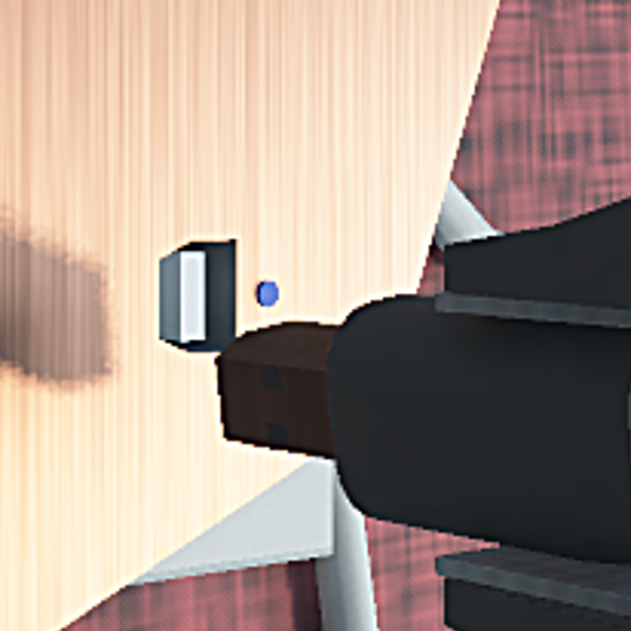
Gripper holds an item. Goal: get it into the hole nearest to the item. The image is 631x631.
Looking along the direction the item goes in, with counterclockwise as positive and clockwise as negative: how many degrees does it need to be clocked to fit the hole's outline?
-8.0°
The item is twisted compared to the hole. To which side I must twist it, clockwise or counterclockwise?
Clockwise
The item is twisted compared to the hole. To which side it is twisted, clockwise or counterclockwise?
Counterclockwise
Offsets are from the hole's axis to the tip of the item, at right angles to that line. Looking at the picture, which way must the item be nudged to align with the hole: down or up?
Up
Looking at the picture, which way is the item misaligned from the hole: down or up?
Down
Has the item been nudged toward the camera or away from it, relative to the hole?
Toward it
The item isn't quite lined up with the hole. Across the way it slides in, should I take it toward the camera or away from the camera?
away
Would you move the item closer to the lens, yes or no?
No
